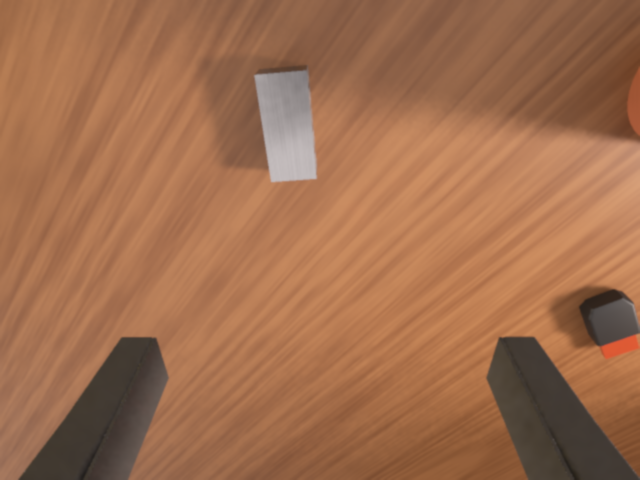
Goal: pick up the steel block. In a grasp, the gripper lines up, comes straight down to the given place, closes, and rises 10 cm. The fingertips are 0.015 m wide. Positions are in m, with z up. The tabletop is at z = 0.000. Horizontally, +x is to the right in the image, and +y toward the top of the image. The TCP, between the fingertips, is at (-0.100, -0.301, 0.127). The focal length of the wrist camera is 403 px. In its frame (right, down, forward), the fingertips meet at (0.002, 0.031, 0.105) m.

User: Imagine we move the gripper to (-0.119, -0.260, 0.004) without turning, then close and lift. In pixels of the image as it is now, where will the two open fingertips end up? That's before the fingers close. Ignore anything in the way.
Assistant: (194, 93) and (378, 91)

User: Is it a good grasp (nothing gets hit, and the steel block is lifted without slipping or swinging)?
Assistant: Yes.

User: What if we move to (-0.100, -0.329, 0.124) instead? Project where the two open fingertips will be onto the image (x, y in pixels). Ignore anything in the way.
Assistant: (185, 414) and (467, 414)

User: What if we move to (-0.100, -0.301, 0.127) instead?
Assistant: (160, 356) and (490, 356)
